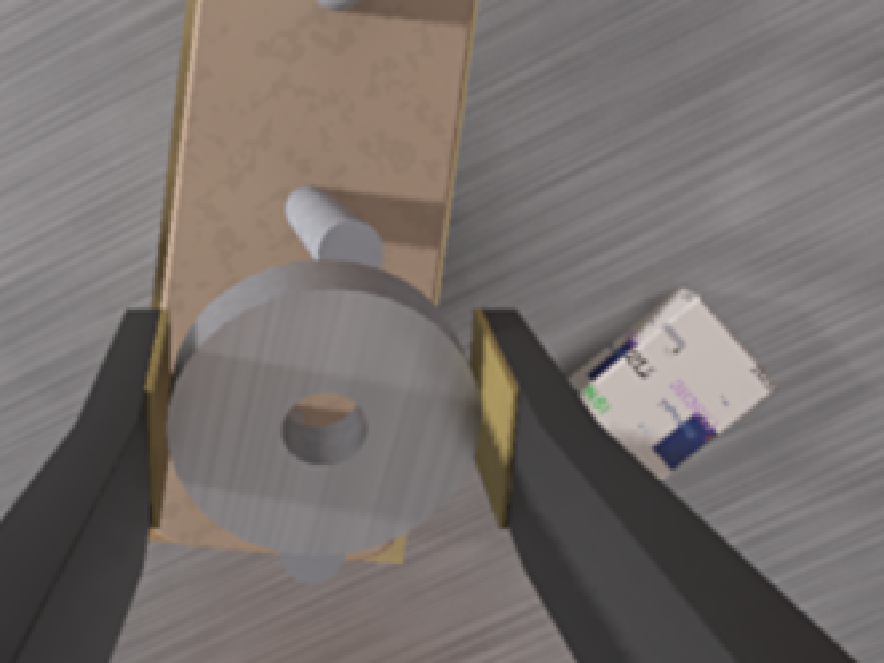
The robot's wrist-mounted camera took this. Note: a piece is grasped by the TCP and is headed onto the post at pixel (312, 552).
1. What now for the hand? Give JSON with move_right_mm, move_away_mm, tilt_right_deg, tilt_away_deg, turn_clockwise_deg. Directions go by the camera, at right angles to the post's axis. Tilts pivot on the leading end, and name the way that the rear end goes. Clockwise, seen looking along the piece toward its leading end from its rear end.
{"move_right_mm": -7.4, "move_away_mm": 25.5, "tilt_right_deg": 6, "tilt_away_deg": -16, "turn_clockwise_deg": 0}
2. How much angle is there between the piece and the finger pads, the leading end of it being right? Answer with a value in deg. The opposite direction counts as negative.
-2
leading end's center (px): [318, 392]
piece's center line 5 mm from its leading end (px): [321, 413]
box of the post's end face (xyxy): [280, 520, 344, 583]
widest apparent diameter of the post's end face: 65 px
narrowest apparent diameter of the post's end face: 62 px
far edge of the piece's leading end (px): [355, 507]
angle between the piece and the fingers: 4°
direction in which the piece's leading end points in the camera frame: [-0.03, -0.36, 0.93]
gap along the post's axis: 7.7 mm
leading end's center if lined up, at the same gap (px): [318, 576]
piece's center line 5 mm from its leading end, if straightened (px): [323, 403]
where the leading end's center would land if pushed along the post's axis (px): [312, 377]
